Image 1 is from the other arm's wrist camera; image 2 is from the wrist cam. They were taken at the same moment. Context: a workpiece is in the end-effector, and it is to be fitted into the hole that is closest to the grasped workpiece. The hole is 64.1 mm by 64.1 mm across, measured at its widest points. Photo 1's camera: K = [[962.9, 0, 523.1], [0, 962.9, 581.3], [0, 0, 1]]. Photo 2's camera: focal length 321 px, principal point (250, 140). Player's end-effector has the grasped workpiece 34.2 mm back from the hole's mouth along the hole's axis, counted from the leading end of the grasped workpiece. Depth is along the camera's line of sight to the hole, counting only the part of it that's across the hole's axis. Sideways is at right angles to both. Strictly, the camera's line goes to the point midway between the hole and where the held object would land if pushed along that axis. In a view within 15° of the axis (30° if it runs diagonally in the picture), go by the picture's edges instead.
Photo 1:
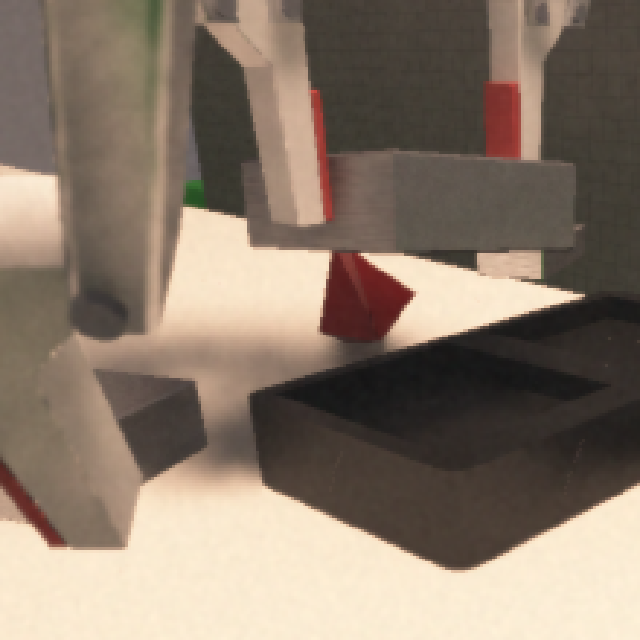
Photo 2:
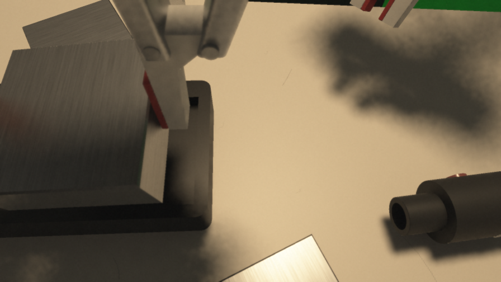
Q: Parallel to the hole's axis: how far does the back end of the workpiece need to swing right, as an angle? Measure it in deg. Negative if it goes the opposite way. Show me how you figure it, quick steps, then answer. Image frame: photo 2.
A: Leading end at (98, 134)
20 mm back along its center line: (68, 110)
If it were straight, that would be at (77, 105)
The difference has a component of 9.5 px left
At about 3.04 px/mm, that's 9.5 / 3.04 = 3.1 mm
Its back end leans asin(3.1 / 20) = 9° that way, so its leading end points right
So: 9

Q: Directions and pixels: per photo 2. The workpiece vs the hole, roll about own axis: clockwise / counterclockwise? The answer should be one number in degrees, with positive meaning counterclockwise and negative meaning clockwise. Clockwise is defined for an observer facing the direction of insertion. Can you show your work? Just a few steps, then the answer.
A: Across its leading end, its midline runs from (85, 205) to (109, 75)
Matched to the hole, that would run from (87, 204) to (108, 76)
So it's rolled about 1° clockwise
So: -1

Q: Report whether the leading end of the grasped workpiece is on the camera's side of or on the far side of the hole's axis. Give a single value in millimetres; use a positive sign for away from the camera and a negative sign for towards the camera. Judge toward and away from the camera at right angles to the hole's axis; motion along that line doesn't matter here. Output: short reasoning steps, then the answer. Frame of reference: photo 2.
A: Photo 2: leading end at (98, 134), hole at (134, 147)
Photo 1: leading end at (412, 249), hole at (444, 389)
Let g be the gap along the axis, d the offset away from photo 2's camera, and s the offset to the right in photo 2
s ≈ -10.0 mm
In photo 2 it looks 11.4 mm out along the axis: 0.55 g + 0.83 d + 0.04 s = 11.4
In photo 1 it looks 36.1 mm out along the axis: 0.95 g - 0.06 d - 0.3 s = 36.1
Solving: g = 34.3 mm, d = -8.5 mm
So: -8.5

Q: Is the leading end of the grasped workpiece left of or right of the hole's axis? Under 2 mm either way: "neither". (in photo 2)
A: left

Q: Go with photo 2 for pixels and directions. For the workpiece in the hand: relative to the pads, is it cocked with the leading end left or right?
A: right
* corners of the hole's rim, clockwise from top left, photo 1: (274, 393), (448, 342), (612, 385), (438, 452)
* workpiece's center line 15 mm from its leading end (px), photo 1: (410, 187)
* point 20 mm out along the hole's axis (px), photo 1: (440, 314)
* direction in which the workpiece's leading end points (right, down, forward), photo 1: [-0.01, 0.94, 0.35]
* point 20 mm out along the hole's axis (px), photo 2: (122, 126)
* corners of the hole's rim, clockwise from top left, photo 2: (85, 99), (198, 96), (193, 204), (56, 208)
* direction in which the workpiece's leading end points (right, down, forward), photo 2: [0.10, 0.41, 0.91]
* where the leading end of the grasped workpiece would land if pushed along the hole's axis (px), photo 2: (125, 169)
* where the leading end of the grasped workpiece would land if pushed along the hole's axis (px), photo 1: (420, 377)
